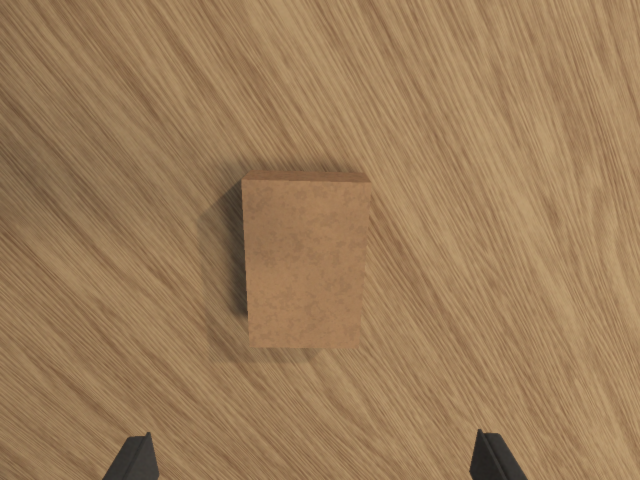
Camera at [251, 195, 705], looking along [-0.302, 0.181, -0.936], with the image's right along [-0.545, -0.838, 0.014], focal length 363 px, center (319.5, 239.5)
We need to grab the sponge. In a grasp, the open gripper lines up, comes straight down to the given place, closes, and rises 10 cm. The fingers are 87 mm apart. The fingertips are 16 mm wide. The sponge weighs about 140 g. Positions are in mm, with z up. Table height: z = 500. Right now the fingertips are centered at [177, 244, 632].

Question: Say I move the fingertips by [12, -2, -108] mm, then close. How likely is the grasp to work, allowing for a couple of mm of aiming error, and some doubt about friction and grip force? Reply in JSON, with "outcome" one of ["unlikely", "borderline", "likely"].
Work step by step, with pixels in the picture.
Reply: Open fingertips: [224, 258] and [385, 257]
Their height above the table: 24 mm
Way in: clear.
The fingers overlap it by 3 mm from their tips.
Width at the pads: 63 mm
Once gripped, the pads press on it head-on.
Weight: about 140 g
Center of mass: [305, 261], 7 mm horizontally from the middle of where it's gripped
The pads can hold that.
Answer: {"outcome": "likely"}

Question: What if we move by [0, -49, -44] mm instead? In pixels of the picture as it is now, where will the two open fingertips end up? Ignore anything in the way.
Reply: [307, 287] and [545, 286]

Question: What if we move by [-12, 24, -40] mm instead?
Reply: [170, 406] and [389, 404]

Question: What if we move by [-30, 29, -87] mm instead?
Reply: [220, 362] and [381, 361]
